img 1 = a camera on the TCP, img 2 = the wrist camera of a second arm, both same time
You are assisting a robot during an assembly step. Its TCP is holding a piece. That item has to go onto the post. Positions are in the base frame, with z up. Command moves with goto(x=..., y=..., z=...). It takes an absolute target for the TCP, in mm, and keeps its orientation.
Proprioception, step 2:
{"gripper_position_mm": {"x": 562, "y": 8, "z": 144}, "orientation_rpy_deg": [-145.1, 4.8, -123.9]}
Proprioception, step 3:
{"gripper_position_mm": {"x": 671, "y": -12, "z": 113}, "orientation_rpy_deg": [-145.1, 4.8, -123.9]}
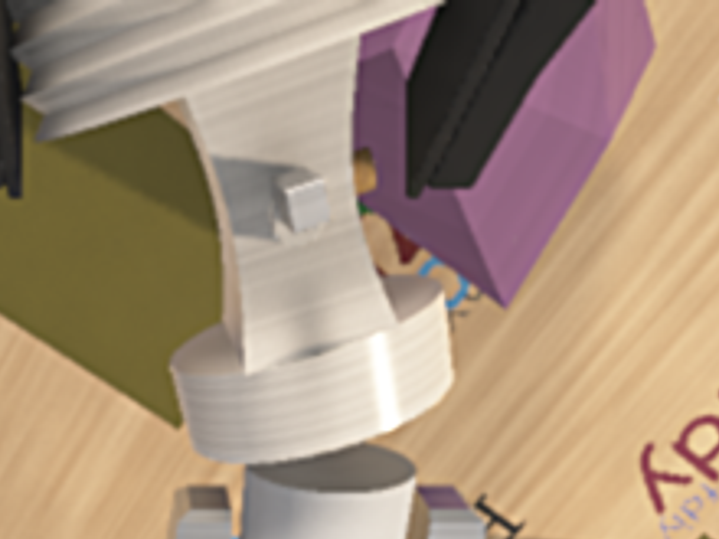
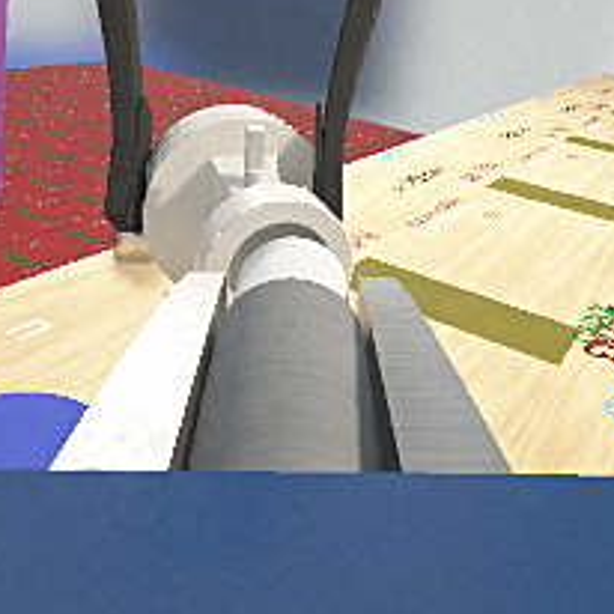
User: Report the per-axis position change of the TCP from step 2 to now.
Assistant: {"x": 109, "y": -20, "z": -31}

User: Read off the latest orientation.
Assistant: [-145.1, 4.8, -123.9]

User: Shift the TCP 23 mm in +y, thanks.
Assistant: goto(x=671, y=11, z=113)
